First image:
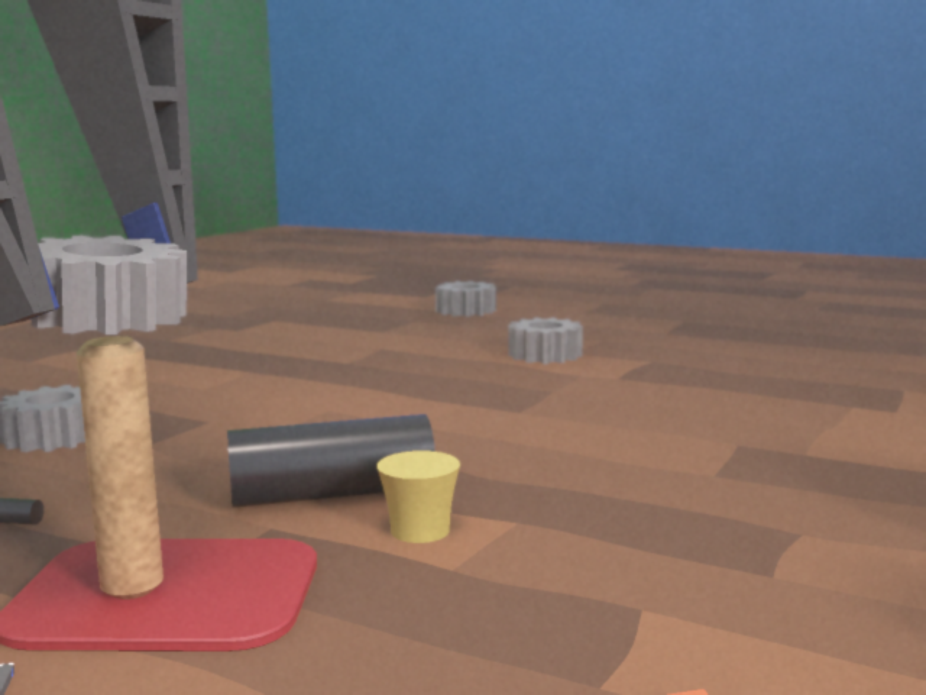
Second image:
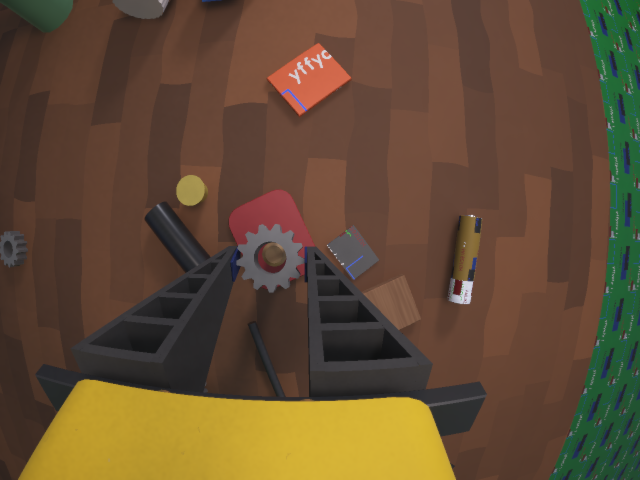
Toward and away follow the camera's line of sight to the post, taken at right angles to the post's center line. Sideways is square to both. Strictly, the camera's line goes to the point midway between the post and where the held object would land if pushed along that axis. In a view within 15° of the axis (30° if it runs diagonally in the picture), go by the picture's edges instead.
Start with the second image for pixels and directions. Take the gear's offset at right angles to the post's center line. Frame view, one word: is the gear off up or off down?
down
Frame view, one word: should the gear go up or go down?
up
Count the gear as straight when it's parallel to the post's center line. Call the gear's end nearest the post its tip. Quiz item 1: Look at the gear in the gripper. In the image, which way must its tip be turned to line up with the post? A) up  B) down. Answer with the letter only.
A
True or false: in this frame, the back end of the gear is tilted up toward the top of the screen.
True
